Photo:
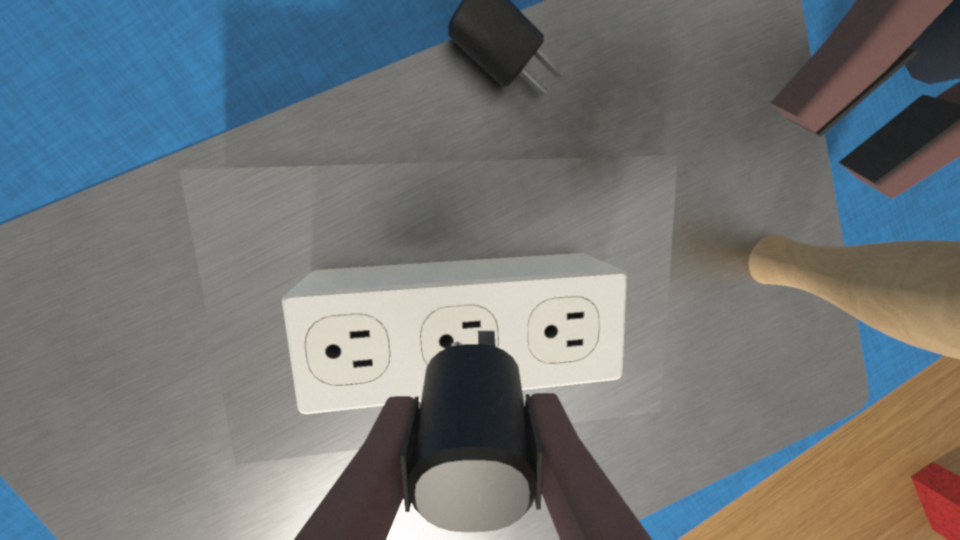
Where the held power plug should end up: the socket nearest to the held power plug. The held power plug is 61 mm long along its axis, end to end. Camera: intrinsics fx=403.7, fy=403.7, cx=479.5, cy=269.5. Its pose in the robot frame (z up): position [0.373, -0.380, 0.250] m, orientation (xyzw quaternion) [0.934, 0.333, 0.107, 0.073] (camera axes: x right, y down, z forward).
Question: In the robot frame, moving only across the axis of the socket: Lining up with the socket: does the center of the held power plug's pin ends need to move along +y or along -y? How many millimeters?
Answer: 5.1 mm -y
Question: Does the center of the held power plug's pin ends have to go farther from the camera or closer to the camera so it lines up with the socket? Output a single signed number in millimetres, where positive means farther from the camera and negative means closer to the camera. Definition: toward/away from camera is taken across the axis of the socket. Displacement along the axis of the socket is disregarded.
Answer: 3.1
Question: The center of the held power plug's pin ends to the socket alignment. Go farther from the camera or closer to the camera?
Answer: Farther
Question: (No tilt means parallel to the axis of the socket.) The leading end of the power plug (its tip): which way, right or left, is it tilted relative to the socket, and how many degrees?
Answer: Right, 11°
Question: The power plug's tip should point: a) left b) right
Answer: a
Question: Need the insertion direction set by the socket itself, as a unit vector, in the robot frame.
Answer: [0.00, 0.00, -1.00]
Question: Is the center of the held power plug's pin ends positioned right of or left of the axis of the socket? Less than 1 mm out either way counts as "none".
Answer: Right
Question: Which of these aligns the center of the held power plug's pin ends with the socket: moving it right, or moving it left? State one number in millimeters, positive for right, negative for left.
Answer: -4.1
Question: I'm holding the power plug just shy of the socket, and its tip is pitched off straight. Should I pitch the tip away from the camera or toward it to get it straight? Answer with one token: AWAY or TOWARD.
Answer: AWAY
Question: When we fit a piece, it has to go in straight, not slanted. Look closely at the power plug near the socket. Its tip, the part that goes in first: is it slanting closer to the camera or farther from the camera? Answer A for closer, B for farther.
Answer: A
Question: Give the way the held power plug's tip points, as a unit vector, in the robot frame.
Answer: [-0.06, 0.28, -0.96]
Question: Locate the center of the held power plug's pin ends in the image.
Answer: (472, 345)
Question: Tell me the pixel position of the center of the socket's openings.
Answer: (460, 339)
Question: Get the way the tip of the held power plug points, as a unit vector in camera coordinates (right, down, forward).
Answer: [-0.01, -0.45, 0.89]
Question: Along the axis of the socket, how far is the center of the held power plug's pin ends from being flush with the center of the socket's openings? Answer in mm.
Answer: 16.4 mm
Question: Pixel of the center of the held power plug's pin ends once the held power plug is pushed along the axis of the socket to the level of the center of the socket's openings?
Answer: (467, 330)
